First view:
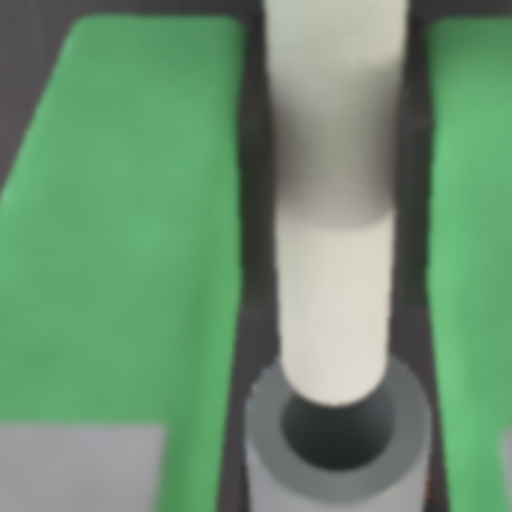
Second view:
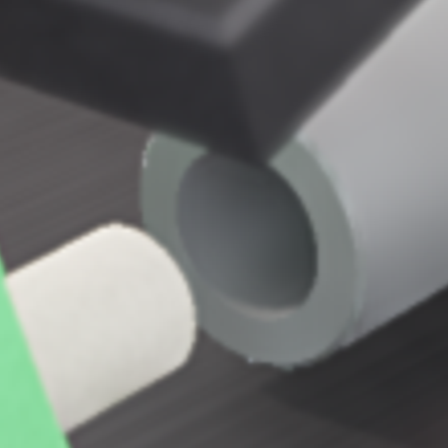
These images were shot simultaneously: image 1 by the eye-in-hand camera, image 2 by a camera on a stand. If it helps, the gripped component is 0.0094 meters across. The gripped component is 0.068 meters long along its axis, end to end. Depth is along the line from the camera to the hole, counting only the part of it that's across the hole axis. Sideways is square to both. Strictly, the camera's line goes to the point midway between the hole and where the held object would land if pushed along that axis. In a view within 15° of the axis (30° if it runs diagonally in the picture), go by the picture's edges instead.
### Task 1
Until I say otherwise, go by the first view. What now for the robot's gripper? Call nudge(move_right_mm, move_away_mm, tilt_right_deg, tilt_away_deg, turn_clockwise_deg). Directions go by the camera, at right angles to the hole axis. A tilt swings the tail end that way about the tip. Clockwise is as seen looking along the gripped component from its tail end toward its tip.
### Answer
nudge(0.4, 0.0, 0, 0, 0)
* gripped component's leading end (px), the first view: (333, 356)
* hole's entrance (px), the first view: (337, 417)
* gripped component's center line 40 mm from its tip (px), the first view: (335, 55)
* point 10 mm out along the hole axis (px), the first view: (338, 362)
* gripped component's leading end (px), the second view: (134, 300)
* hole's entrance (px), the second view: (246, 234)
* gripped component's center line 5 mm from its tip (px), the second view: (78, 331)
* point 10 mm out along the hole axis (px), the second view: (140, 291)
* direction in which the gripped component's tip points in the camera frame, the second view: [0.67, -0.32, 0.67]
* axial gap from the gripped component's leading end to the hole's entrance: 11 mm
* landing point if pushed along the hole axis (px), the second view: (251, 236)
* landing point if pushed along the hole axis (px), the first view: (333, 416)

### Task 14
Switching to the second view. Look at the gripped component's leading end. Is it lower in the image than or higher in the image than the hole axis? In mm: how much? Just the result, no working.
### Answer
0 mm
